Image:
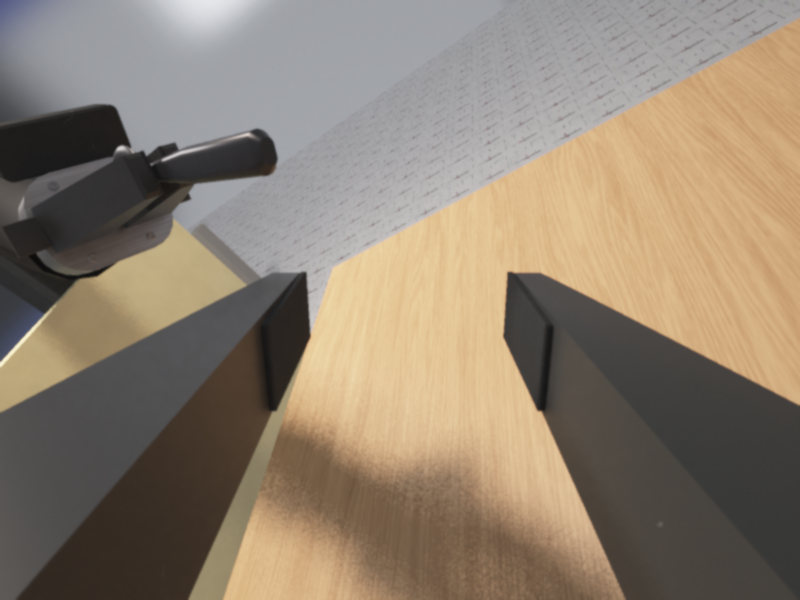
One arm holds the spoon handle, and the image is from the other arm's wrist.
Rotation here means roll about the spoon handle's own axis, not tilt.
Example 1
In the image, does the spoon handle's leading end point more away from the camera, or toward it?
Toward
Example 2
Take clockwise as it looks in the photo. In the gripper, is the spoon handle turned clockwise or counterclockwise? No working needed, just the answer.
Clockwise
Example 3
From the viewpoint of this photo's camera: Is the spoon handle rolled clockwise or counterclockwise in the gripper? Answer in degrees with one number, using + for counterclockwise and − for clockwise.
-6
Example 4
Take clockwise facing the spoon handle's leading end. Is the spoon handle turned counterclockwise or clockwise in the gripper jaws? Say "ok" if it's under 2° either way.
Clockwise
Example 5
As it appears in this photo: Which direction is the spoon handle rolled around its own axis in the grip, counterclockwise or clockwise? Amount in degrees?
6° clockwise
